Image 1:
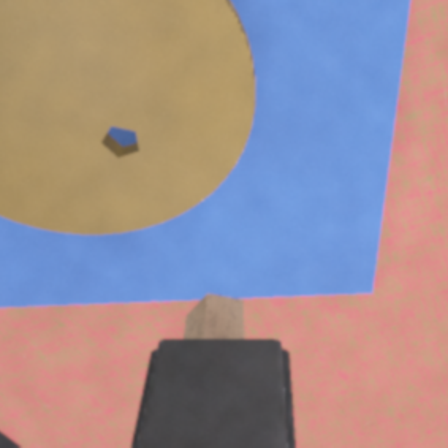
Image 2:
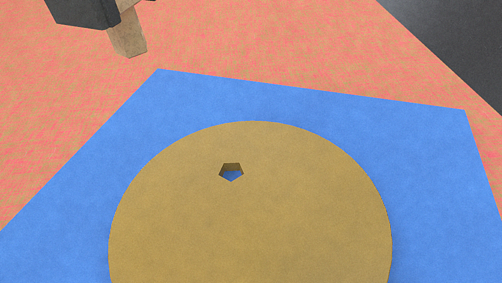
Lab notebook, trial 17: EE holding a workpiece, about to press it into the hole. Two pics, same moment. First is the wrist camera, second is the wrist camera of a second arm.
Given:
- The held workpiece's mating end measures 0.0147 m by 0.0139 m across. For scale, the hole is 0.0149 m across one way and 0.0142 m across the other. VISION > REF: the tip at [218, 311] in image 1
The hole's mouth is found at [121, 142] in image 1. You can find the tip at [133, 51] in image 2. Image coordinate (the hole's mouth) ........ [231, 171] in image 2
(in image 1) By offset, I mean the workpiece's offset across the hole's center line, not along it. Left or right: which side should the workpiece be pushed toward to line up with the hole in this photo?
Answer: left
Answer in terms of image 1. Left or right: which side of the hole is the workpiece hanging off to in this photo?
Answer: right
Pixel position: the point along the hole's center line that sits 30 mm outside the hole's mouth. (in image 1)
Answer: [95, 196]
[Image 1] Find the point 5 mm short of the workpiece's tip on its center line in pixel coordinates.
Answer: [217, 330]
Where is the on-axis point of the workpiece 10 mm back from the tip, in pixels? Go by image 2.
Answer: [125, 29]
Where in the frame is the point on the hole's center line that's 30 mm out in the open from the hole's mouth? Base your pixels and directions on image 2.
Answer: [226, 133]
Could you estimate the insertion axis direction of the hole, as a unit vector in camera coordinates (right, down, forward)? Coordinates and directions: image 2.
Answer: [0.03, 0.71, 0.70]
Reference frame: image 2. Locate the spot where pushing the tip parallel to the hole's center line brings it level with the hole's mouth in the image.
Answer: [168, 154]
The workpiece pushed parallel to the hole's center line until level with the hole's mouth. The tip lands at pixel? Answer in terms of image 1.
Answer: [230, 143]
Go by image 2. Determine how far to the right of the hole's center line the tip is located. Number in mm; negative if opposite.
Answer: -33.7
